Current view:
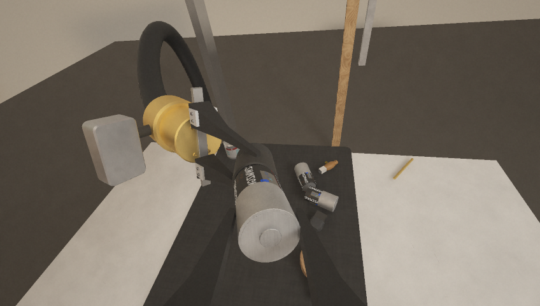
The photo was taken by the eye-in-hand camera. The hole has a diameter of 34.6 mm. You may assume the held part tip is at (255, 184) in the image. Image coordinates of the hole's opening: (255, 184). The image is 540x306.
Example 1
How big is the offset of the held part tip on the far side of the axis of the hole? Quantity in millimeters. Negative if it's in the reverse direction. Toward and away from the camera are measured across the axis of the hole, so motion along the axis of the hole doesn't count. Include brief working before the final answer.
Tip at (255, 184), hole at (255, 184)
Gap along the axis ≈ 10.7 mm
Pushed straight in, it lands at (255, 178)
Its miss has a component of 5.1 px to the near side
Scale that way ≈ 1.13 px/mm
Offset = 5.1 / 1.13 = 4.5 mm
=> -4.5
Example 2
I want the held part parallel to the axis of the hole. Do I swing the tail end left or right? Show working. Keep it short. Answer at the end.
Tip at (255, 184)
50 mm back along its center line: (266, 224)
If it were straight, that would be at (257, 224)
The difference has a component of 9.1 px right
At about 1.79 px/mm, that's 9.1 / 1.79 = 5.1 mm
Its tail end leans asin(5.1 / 50) = 6° that way, so its tip points left
=> Left
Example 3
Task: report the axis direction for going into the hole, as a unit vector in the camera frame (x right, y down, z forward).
[-0.08, -0.31, 0.95]
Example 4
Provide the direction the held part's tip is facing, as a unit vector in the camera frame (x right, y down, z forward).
[-0.18, -0.31, 0.93]
